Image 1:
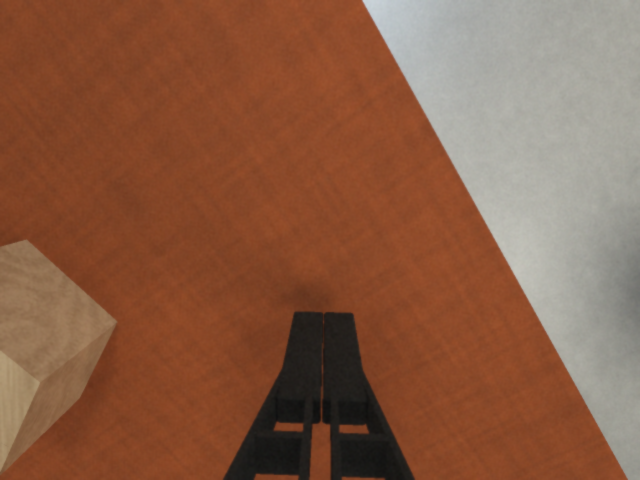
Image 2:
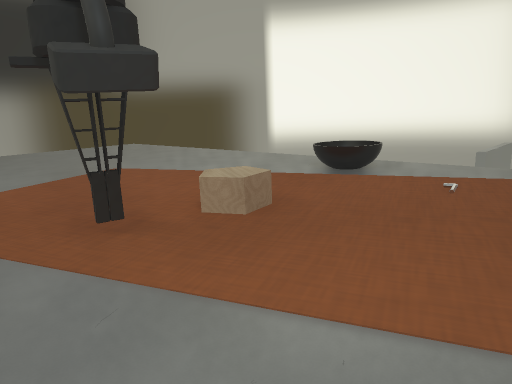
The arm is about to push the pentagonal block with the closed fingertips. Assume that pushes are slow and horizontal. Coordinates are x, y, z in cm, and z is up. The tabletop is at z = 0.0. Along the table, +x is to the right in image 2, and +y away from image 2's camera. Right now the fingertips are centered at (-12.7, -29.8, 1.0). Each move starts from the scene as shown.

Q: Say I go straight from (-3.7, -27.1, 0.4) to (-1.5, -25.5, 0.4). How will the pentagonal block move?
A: It slides, and turns counterclockwise by about 25° (seen from above).

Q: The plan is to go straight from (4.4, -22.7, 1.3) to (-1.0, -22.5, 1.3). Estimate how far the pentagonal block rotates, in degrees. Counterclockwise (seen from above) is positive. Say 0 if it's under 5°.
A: 0

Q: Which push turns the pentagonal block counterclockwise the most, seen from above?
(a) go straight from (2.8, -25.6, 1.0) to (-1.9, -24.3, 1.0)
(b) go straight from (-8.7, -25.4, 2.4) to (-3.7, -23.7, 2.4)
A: (b)
